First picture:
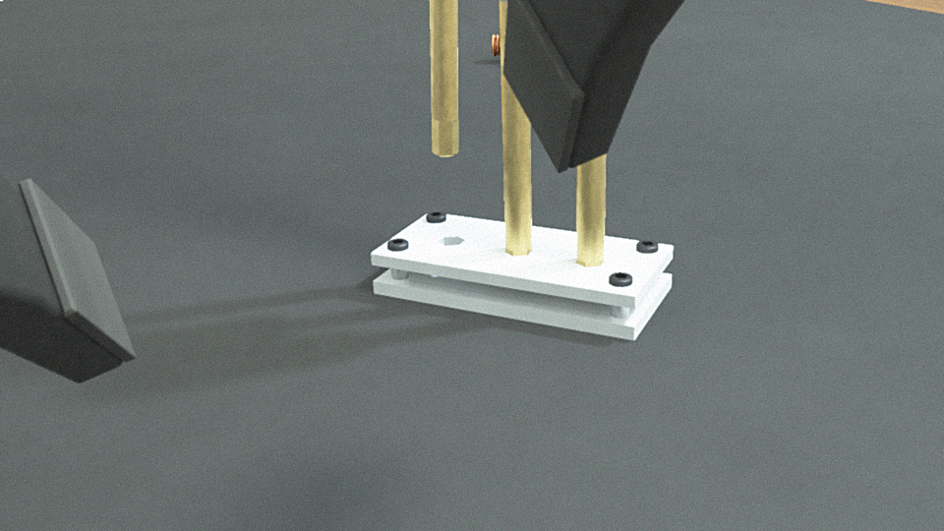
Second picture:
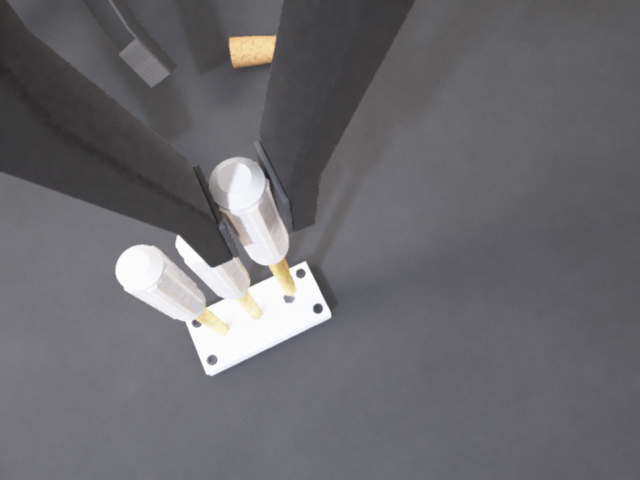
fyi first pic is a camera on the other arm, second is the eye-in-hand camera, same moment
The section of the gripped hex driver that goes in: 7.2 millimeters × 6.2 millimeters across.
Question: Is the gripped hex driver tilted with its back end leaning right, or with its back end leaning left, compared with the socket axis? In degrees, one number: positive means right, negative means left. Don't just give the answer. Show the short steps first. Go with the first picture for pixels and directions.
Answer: Bottom at (445, 153)
30 mm back along its center line: (444, 42)
If it were straight, that would be at (440, 42)
The difference has a component of 4.1 px right
At about 3.87 px/mm, that's 4.1 / 3.87 = 1.1 mm
Its back end leans asin(1.1 / 30) = 2° that way, so its bottom points left
Answer: 2
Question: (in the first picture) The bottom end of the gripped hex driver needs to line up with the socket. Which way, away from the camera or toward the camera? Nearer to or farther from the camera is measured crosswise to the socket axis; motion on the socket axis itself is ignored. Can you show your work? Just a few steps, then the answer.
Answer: The first picture: bottom at (445, 153), socket at (451, 241)
The second picture: bottom at (290, 289), socket at (289, 297)
Let g be the gap along the axis, d the offset away from the first picture's camera, and s the offset to the right in the first picture
s ≈ -0.6 mm
In the first picture it looks 23.7 mm out along the axis: 0.93 g + 0.38 d = 23.7
In the second picture it looks 3.5 mm out along the axis: 0.23 g - 0.82 d - 0.52 s = 3.5
Solving: g = 24.3 mm, d = 2.9 mm
Answer: Toward
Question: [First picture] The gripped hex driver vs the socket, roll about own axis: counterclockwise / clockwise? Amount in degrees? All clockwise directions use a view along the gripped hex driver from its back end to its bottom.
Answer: Clockwise, 1°
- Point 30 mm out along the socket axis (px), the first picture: (446, 136)
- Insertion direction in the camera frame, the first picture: [0.04, 0.92, 0.39]
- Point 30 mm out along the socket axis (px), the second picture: (284, 284)
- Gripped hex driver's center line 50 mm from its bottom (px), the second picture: (278, 265)
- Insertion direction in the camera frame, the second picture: [0.02, 0.32, 0.95]
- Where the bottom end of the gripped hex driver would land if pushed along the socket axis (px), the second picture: (293, 299)
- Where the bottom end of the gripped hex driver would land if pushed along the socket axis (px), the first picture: (449, 237)
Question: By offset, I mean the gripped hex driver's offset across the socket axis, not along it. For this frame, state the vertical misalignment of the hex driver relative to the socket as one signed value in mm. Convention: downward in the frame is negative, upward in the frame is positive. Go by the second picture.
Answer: -1.3 mm
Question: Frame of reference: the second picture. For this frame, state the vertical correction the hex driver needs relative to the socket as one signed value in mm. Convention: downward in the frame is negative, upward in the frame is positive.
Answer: +1.3 mm
